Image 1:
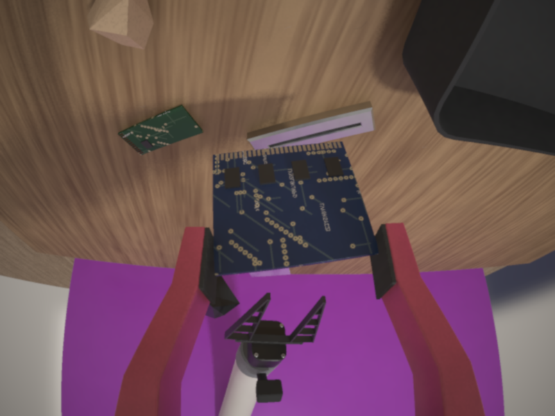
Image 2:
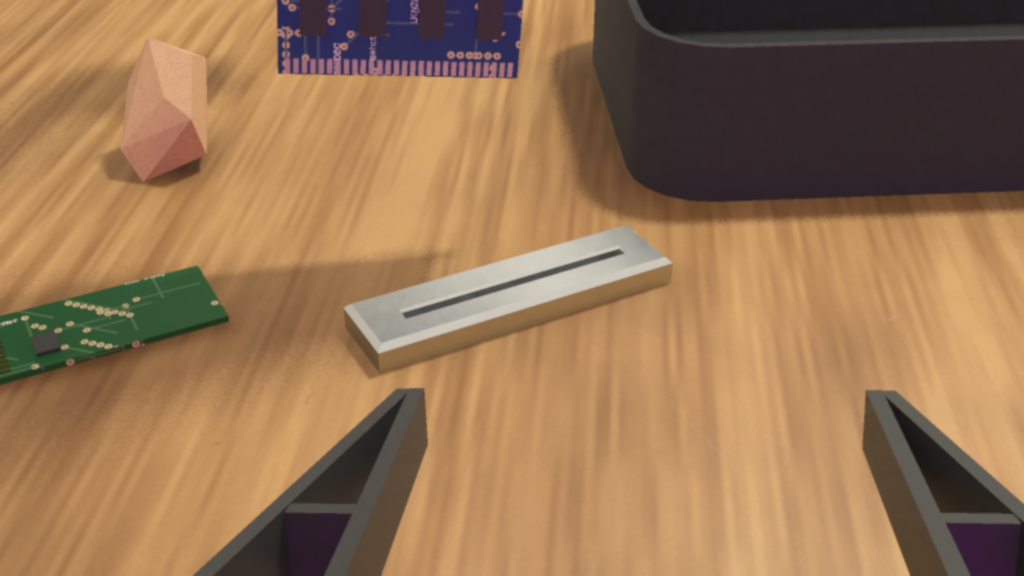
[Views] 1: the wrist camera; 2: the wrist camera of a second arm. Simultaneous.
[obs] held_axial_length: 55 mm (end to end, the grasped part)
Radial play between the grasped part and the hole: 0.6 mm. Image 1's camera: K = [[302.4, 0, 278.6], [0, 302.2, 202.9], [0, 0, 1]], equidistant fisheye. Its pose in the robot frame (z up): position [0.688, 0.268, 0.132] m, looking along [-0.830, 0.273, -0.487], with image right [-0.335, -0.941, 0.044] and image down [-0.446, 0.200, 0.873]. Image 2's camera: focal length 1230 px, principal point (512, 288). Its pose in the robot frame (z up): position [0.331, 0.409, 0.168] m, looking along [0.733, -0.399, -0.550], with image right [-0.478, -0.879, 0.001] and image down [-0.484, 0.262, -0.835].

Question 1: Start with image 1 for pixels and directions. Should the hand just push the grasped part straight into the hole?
Not yet. Swing the grasped part's tail end 6 degrees left and 4 degrees away from the camera, pivoting on its leading end. Turn it 19 degrees counterclockwise, as seen from its tail end. Move the grasped part 19 mm right and 39 mm away from the camera. Then slide it straight in.
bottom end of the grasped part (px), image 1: (278, 148)
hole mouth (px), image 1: (314, 135)
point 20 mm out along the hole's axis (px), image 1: (318, 161)
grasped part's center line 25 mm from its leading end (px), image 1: (286, 193)
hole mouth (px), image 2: (517, 280)
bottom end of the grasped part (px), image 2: (399, 75)
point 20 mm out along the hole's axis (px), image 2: (518, 207)
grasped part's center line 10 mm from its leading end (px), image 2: (400, 35)
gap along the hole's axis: 39 mm
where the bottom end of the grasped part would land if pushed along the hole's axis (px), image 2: (406, 213)
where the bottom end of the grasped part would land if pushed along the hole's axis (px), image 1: (275, 91)
